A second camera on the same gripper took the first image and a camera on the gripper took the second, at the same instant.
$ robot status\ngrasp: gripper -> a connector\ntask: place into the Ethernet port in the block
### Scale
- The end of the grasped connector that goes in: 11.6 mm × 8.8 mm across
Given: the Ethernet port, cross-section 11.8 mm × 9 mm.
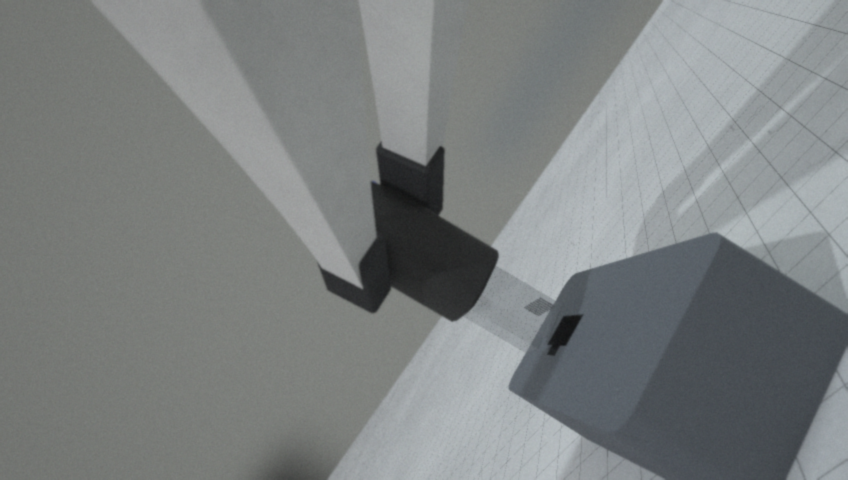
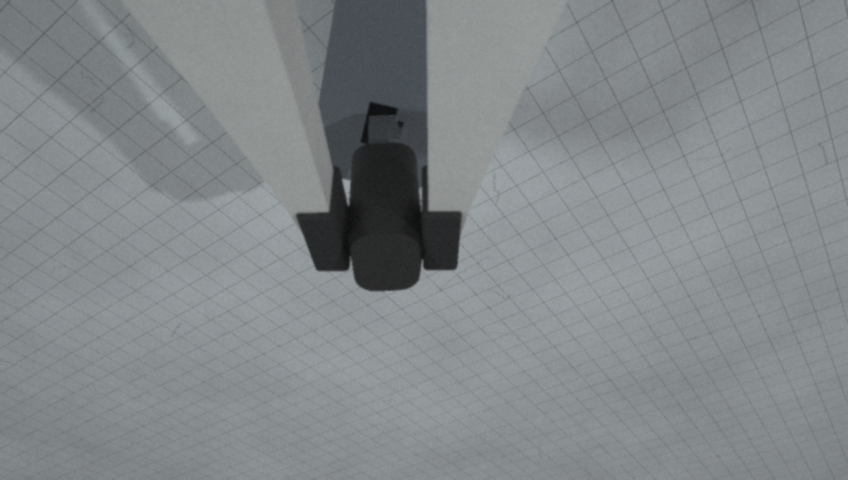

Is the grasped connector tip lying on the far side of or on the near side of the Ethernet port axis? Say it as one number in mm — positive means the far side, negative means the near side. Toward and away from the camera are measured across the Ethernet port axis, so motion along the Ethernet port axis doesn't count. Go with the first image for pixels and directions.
-0.2

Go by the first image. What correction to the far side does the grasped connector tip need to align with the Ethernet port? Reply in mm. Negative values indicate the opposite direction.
0.2

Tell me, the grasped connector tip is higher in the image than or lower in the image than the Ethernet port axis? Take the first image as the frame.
Lower

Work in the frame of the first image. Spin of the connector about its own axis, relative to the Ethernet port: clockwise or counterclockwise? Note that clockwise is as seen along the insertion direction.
Counterclockwise

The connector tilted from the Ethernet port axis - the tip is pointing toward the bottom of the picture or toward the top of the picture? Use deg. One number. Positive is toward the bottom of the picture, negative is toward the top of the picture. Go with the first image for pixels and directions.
-2

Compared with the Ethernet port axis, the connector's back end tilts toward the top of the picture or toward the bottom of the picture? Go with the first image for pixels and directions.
Down

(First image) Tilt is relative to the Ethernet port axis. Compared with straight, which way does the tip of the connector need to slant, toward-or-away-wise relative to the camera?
Toward the camera
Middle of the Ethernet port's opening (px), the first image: (564, 330)
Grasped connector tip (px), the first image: (543, 327)
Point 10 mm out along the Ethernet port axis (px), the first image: (520, 302)
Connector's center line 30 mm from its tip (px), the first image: (409, 248)
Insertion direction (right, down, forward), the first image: [0.85, 0.53, -0.02]
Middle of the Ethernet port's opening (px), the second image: (378, 125)
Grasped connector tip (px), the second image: (384, 136)
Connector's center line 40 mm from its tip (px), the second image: (386, 251)
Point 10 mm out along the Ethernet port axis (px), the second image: (376, 149)
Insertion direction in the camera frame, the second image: [0.00, -0.69, 0.72]
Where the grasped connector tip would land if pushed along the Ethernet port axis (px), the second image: (385, 127)
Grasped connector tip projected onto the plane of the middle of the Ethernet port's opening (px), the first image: (560, 337)
